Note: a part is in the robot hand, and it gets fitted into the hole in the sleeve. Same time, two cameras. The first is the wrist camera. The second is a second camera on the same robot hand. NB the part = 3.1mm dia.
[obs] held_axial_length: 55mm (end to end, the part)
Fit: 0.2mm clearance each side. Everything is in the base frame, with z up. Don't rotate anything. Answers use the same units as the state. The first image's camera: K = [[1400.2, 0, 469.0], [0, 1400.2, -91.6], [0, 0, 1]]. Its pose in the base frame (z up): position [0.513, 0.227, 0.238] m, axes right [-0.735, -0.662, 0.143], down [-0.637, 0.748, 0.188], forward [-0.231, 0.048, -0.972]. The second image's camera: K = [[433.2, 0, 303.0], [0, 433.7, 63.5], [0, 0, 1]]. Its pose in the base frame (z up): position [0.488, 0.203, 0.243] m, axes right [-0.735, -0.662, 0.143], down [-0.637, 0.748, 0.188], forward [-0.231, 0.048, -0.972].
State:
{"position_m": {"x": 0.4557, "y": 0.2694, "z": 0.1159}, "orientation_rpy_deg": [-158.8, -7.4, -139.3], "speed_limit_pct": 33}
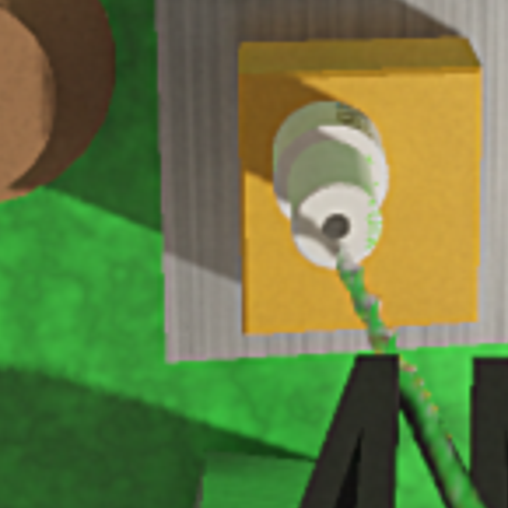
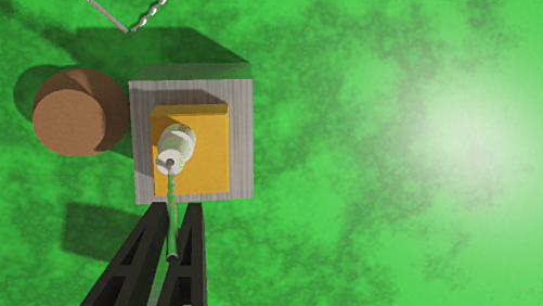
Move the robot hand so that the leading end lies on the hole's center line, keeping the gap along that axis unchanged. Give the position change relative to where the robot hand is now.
{"x": 0.0026, "y": -0.0018, "z": 0.0000}
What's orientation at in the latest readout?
[-158.8, -7.4, -139.3]
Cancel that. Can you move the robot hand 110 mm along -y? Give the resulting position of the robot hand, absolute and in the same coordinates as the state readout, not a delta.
{"x": 0.4557, "y": 0.1594, "z": 0.1159}
